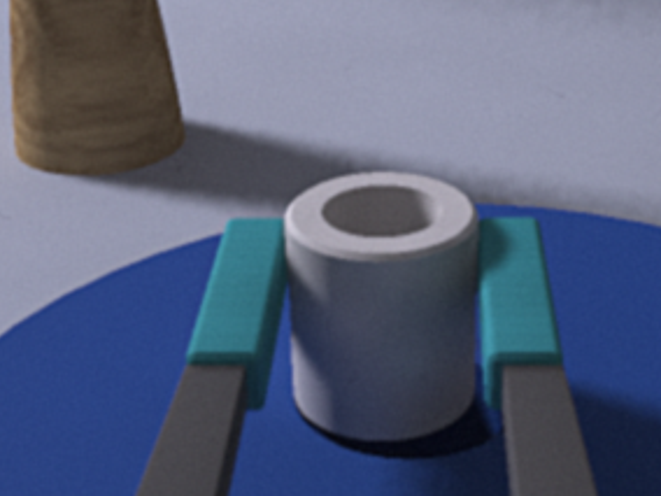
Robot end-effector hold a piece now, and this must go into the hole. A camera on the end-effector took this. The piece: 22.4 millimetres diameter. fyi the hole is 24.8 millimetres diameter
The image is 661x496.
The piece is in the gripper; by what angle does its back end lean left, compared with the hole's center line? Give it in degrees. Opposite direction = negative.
0
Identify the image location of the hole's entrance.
(410, 388)
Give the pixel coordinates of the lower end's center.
(384, 386)
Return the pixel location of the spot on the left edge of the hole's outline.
(310, 389)
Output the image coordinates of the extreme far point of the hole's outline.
(408, 335)
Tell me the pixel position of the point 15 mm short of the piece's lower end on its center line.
(382, 281)
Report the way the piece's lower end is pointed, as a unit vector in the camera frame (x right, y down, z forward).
[0.00, 0.89, 0.46]
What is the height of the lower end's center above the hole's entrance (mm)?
0
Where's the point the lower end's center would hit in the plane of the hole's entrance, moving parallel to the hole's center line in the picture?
(384, 387)
